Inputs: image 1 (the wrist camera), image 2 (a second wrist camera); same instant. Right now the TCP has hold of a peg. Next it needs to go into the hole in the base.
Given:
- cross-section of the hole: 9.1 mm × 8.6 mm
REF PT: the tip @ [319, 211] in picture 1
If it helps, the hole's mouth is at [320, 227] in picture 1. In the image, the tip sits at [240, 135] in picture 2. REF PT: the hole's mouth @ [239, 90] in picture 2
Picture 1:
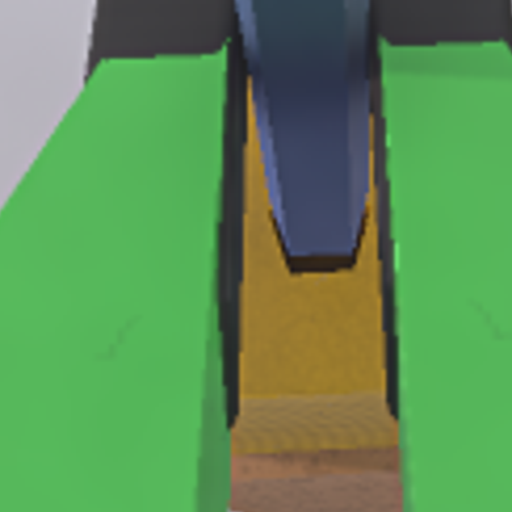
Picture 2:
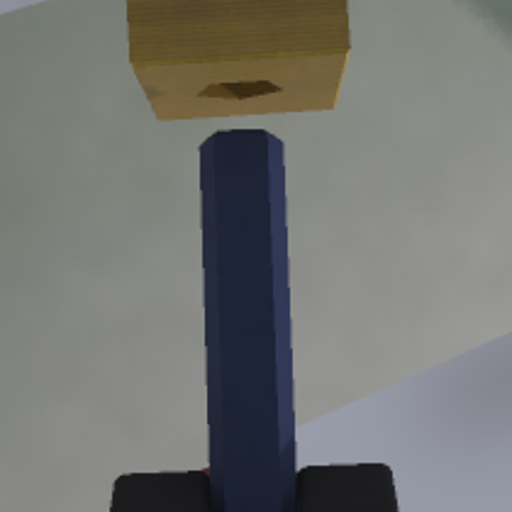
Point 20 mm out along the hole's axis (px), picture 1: [306, 156]
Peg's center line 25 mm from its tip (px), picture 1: [312, 124]
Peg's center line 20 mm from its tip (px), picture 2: [247, 334]
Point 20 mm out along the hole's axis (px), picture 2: [252, 287]
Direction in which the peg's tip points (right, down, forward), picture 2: [-0.04, -0.99, 0.13]
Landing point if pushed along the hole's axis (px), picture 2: [237, 90]
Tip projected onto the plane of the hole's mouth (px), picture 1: [322, 227]

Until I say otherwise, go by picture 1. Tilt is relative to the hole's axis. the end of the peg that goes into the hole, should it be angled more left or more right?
right

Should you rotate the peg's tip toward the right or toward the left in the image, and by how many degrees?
Toward the right, 2°

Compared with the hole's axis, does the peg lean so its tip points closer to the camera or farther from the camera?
Farther

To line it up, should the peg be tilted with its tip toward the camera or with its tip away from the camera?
Tilt it 2° with its tip toward the camera.
